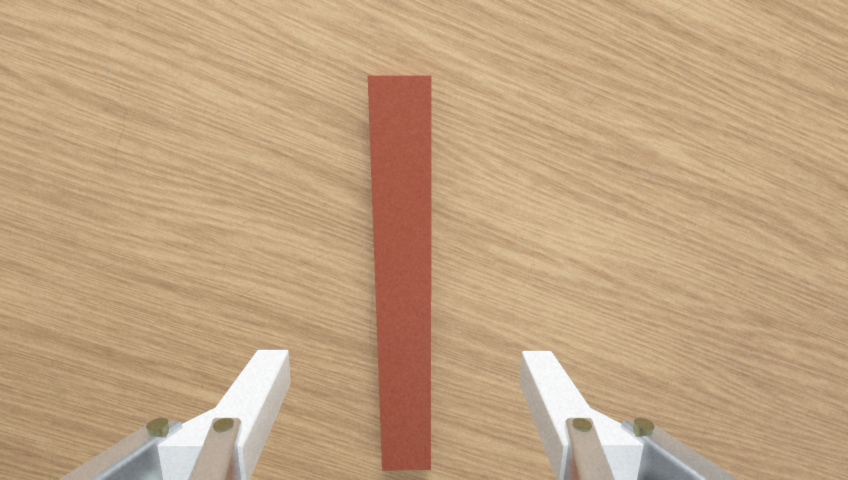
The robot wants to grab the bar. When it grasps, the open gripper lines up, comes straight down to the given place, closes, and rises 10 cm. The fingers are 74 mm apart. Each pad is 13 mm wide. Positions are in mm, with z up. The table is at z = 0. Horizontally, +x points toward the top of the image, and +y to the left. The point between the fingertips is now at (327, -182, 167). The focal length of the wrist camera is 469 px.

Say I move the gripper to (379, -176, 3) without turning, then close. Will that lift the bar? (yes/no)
yes

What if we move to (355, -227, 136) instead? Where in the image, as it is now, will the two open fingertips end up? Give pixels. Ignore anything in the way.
(429, 253) and (627, 256)

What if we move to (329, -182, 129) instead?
(312, 312) and (499, 313)
